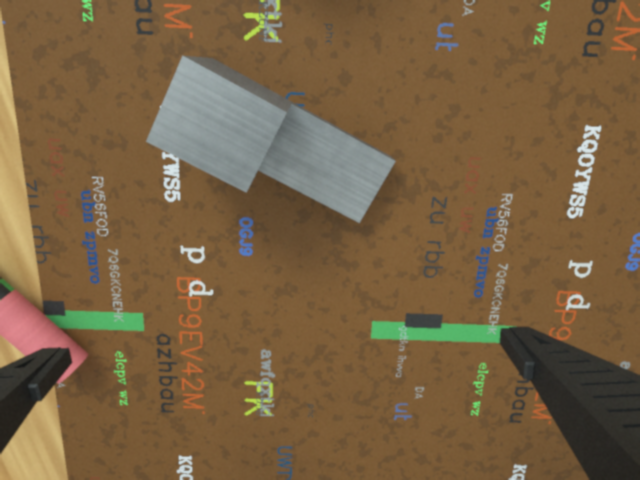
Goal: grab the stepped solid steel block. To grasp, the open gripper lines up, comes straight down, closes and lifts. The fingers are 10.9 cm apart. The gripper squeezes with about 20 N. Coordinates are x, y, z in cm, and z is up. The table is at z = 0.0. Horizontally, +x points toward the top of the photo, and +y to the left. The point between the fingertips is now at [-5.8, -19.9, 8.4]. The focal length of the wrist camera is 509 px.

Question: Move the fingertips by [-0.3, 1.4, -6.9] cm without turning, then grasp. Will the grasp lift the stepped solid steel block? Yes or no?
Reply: No
